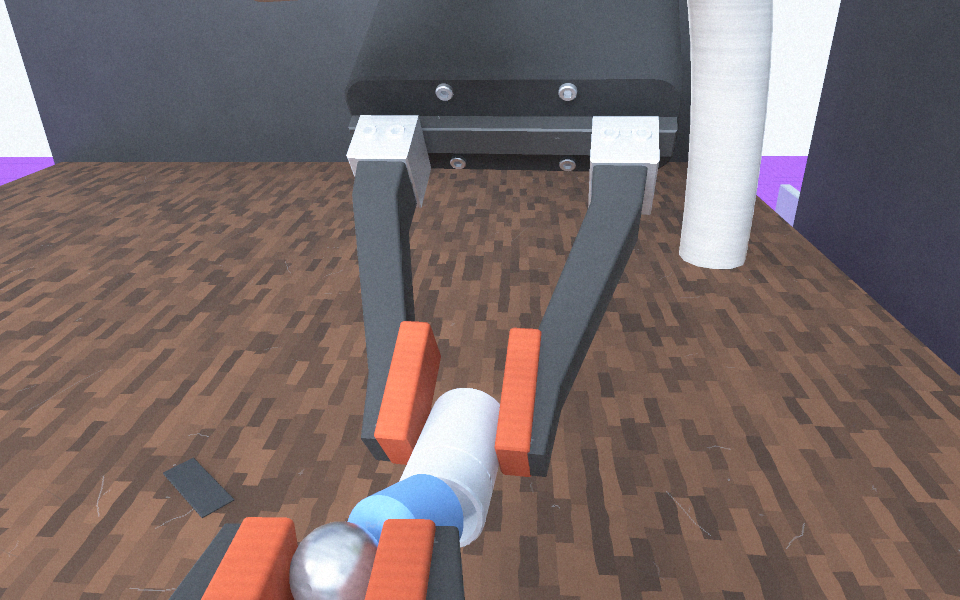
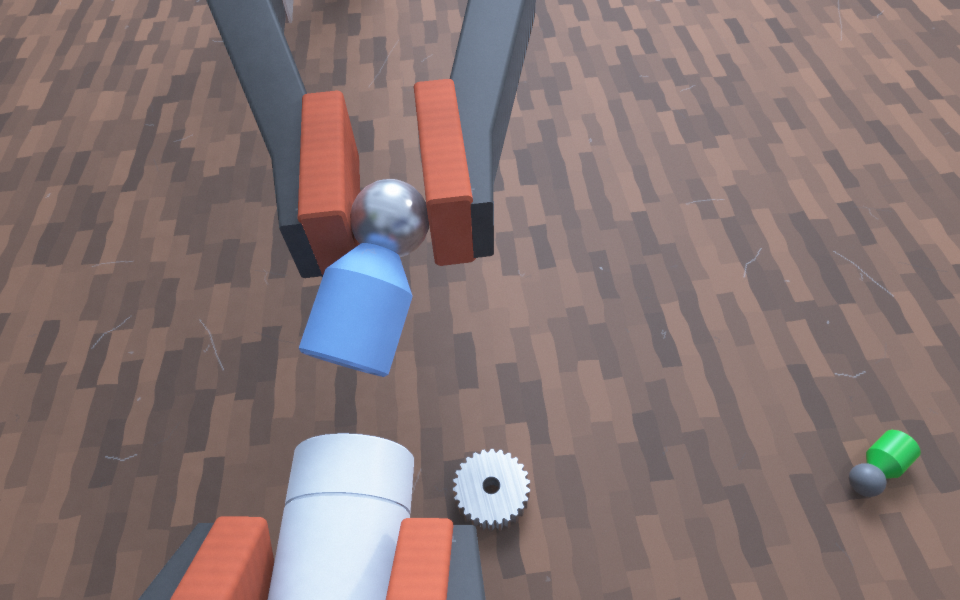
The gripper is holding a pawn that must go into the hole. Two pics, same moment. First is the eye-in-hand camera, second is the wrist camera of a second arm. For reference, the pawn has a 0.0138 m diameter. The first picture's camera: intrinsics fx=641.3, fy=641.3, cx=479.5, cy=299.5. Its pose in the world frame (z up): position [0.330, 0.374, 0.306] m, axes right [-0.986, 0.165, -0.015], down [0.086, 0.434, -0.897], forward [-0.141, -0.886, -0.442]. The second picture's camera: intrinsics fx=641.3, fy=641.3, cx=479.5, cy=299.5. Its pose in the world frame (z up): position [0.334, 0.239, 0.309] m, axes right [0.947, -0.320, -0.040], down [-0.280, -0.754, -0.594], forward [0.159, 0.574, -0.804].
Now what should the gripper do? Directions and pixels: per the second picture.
Tilt the pawn's tail end 10 deg left and 25 deg to the far side, pivoting on its leading end. Shift the pawn 3.6 mm right and 8.6 mm to the far side. Then push it straight in.
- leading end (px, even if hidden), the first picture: [427, 514]
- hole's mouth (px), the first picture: [437, 513]
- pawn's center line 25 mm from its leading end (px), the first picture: [331, 574]
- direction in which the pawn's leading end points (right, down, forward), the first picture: [0.43, -0.01, 0.90]
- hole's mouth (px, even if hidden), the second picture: [355, 454]
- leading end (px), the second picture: [343, 364]
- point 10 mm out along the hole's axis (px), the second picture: [362, 394]
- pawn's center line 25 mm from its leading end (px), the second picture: [392, 211]
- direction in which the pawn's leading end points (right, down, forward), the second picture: [-0.27, 0.94, -0.19]
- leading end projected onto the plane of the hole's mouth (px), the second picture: [333, 431]
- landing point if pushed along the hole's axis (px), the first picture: [442, 474]
